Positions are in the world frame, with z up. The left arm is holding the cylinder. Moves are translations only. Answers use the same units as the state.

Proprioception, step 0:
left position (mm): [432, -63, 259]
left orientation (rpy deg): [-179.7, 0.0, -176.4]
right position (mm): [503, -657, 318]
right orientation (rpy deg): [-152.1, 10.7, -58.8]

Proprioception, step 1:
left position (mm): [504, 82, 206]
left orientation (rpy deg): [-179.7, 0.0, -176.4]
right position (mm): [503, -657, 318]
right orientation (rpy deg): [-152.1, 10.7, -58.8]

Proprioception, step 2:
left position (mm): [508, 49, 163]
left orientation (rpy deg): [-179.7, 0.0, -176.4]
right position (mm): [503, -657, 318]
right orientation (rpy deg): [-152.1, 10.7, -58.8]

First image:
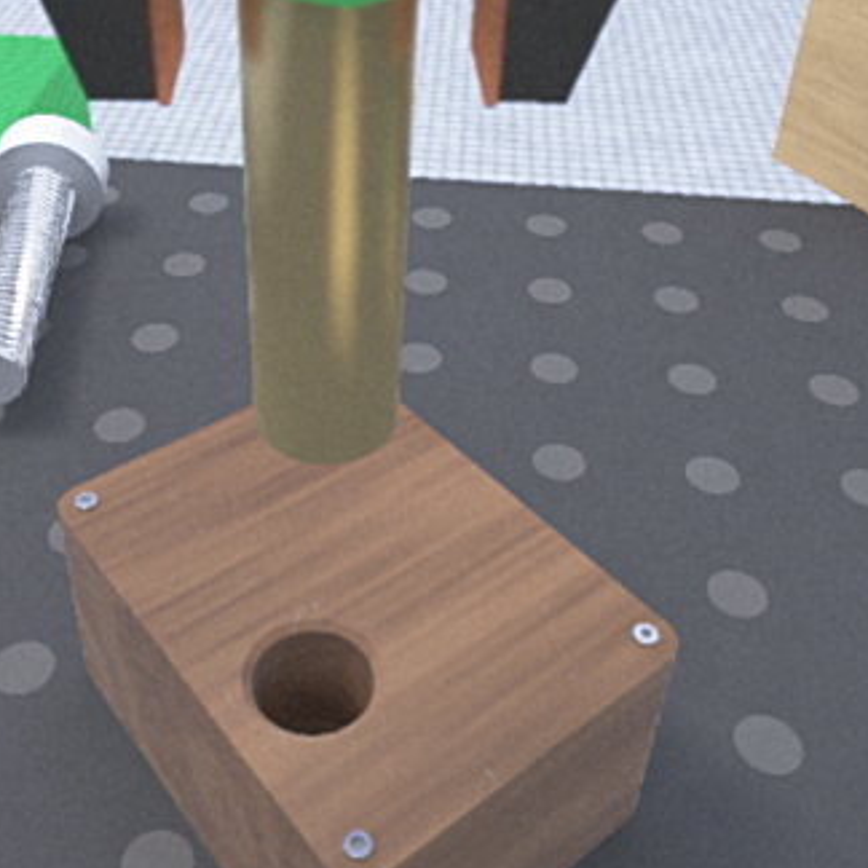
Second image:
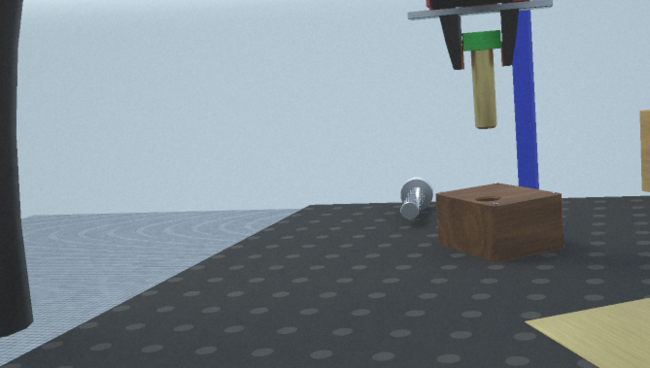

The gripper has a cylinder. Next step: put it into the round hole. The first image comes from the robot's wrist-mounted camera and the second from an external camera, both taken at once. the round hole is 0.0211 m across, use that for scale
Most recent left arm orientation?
[-179.7, 0.0, -176.4]

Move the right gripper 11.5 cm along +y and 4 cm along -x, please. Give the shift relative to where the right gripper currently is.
[-40, 115, 0]
